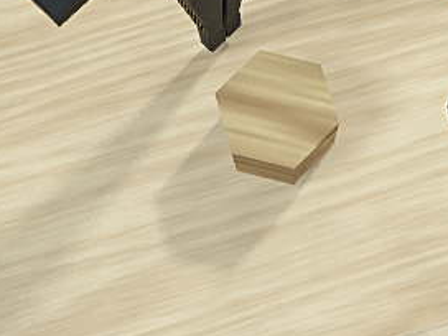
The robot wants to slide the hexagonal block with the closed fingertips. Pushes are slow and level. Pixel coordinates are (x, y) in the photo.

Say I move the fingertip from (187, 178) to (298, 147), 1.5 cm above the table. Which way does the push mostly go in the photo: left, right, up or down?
right

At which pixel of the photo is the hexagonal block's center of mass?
(277, 119)

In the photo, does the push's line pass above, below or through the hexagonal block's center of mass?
Below it

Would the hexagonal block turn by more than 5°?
Yes.
